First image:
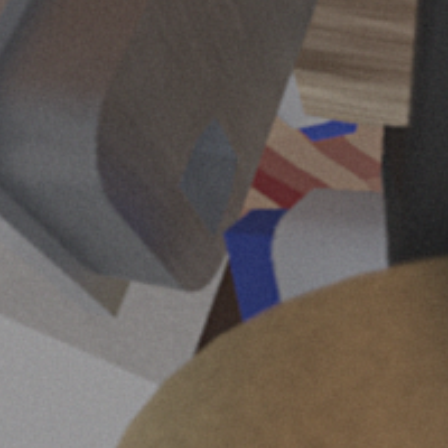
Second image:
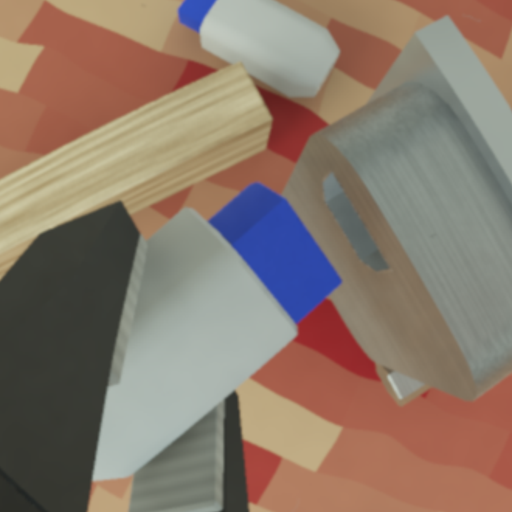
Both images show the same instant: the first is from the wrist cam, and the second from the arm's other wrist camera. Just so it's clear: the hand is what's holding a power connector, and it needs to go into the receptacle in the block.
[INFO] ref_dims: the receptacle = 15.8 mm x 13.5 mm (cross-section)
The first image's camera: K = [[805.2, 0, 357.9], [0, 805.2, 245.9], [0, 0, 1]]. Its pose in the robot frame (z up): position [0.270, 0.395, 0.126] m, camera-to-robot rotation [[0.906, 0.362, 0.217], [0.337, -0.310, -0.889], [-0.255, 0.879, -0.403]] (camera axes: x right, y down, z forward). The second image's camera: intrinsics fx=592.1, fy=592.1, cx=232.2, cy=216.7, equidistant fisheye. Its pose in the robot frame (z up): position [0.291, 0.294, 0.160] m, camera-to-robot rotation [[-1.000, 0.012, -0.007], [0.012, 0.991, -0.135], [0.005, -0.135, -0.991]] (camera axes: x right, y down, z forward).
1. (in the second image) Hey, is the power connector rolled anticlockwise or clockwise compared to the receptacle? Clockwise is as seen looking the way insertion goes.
Clockwise
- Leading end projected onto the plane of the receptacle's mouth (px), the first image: [198, 248]
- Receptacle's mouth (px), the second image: [351, 225]
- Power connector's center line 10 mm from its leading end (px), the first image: [315, 264]
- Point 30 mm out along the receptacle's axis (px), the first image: [405, 204]
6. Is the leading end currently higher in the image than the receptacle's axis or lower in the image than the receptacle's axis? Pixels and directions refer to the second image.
Higher
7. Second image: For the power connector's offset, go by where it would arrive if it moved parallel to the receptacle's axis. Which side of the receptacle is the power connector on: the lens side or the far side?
the lens side
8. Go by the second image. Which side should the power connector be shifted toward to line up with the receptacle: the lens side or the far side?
the far side
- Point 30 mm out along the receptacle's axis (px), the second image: [177, 329]
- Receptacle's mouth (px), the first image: [212, 174]
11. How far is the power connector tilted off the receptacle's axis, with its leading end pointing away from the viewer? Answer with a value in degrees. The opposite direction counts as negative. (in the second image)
0
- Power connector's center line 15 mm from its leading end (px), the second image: [205, 301]
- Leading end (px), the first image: [255, 258]
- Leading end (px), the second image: [292, 225]
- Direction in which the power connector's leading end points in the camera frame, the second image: [0.75, -0.65, 0.10]
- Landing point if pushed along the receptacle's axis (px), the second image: [351, 189]
